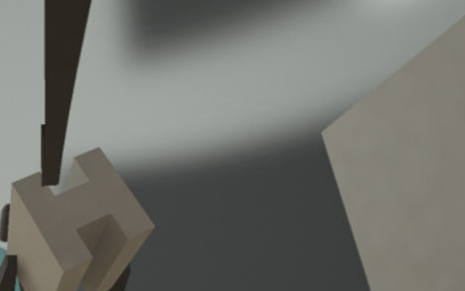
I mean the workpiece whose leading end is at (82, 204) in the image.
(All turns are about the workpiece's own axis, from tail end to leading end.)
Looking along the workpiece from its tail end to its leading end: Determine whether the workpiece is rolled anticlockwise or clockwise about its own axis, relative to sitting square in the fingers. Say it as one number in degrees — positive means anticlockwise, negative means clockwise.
-27
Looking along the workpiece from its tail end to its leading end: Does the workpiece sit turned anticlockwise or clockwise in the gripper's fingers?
Clockwise
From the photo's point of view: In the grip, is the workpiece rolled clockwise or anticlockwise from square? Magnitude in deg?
27° anticlockwise
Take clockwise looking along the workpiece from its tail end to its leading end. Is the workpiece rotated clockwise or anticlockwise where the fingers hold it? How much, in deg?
27° clockwise
